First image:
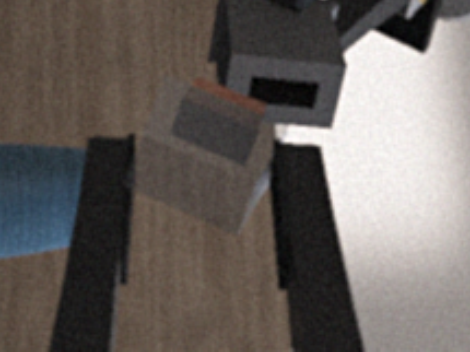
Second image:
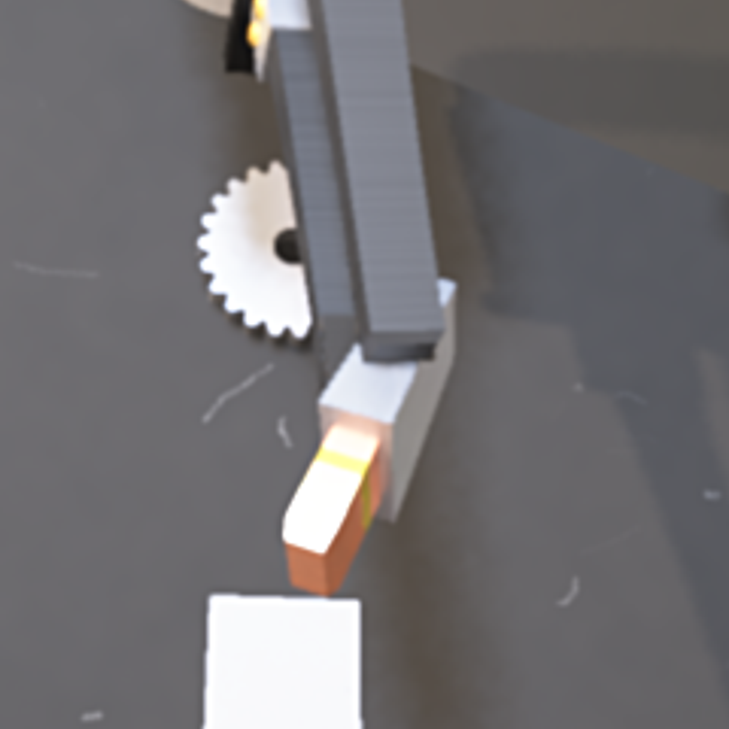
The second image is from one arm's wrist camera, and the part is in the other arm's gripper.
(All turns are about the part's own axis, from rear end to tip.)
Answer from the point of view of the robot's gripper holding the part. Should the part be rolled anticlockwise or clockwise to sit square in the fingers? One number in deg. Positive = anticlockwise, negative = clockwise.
+18
